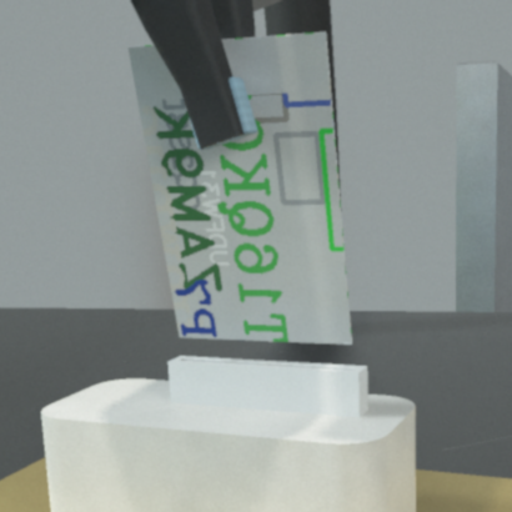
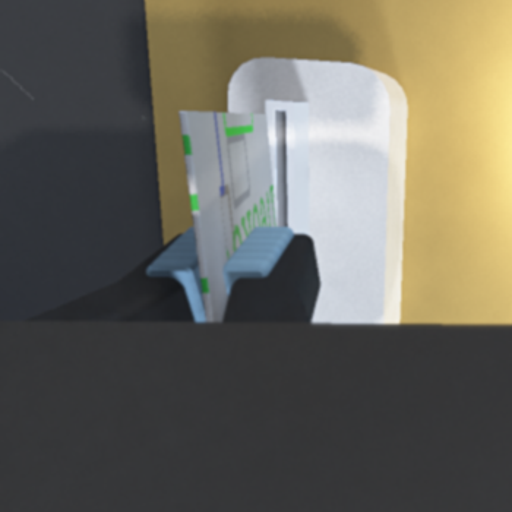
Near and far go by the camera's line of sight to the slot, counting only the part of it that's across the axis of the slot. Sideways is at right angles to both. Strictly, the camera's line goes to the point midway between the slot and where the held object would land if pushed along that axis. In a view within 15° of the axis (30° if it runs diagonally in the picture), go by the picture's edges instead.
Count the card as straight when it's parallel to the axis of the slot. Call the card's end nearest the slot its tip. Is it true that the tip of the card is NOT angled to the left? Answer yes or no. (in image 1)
yes

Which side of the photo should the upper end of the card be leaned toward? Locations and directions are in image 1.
The right.

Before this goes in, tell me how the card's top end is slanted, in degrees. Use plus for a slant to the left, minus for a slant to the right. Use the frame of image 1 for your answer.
+4.6°

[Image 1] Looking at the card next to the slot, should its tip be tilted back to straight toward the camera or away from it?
Its tip should be tilted back toward the camera.

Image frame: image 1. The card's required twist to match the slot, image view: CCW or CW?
CW

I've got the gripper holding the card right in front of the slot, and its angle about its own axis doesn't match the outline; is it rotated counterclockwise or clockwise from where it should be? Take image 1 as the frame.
It's rotated 4.0° counterclockwise from where it should be.
